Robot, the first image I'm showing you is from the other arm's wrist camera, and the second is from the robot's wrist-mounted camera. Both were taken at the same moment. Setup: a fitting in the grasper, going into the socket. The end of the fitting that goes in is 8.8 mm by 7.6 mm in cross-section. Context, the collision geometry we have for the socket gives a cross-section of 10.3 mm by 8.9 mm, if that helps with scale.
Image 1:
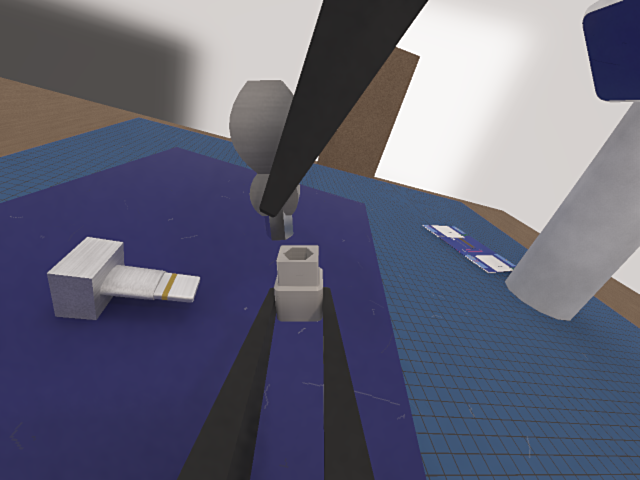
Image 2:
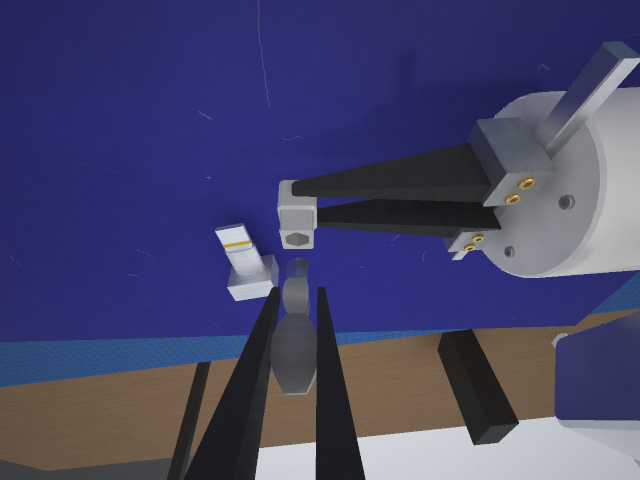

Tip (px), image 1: (280, 235)
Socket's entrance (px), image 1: (298, 253)
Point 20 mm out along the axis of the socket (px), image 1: (296, 196)
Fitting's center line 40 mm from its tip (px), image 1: (267, 100)
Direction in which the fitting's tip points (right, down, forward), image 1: [0.02, 0.90, 0.44]
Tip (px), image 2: (297, 262)
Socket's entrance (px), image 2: (297, 240)
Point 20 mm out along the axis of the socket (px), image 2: (295, 289)
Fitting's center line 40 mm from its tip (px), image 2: (296, 377)
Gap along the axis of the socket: 6.6 mm
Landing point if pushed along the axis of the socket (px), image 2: (297, 247)
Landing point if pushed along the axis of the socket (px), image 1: (281, 253)
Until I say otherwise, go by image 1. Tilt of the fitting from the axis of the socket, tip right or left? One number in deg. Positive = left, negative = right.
-1
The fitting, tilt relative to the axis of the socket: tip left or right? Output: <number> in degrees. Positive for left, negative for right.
-1
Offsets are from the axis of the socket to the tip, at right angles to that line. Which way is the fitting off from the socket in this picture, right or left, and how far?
Left, 5.8 mm
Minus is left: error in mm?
-5.8 mm
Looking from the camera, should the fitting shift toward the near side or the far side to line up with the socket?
Near side
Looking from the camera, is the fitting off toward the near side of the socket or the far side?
Far side
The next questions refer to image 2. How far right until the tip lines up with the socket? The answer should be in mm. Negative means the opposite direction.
-0.4
